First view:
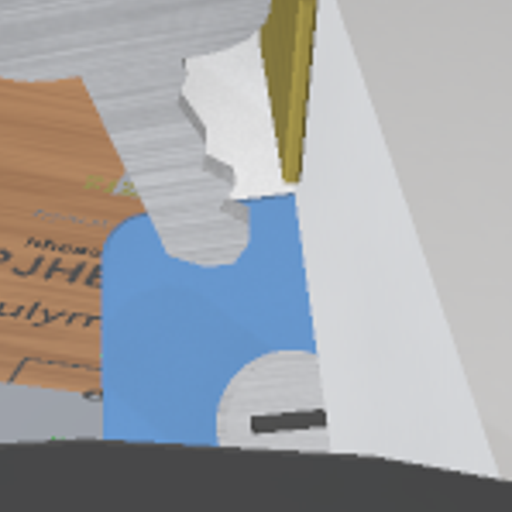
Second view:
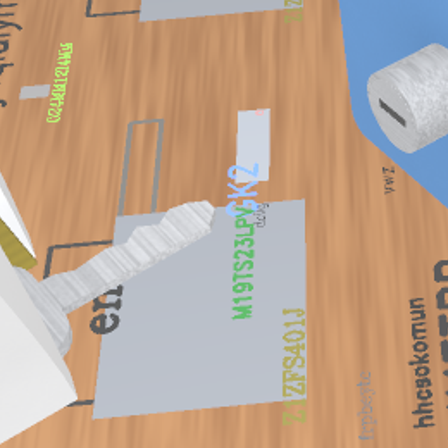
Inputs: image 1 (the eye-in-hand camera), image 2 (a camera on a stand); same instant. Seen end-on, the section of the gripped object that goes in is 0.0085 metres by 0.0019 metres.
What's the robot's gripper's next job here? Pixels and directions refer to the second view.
It's lined up and straight, so slide it straight in.
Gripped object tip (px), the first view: [219, 256]
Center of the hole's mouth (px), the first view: [289, 421]
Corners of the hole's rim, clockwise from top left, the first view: [250, 416], [326, 408], [328, 426], [252, 434]
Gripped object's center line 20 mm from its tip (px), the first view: [168, 142]
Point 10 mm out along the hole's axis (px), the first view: [274, 386]
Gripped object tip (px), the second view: [211, 208]
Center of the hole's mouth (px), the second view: [392, 113]
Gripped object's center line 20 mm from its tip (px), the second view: [115, 262]
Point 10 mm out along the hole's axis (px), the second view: [350, 135]
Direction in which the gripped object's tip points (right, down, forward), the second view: [0.78, -0.43, 0.46]
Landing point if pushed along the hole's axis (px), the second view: [392, 113]
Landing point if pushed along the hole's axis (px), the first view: [289, 421]
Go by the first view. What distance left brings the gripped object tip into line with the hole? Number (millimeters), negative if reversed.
0.0
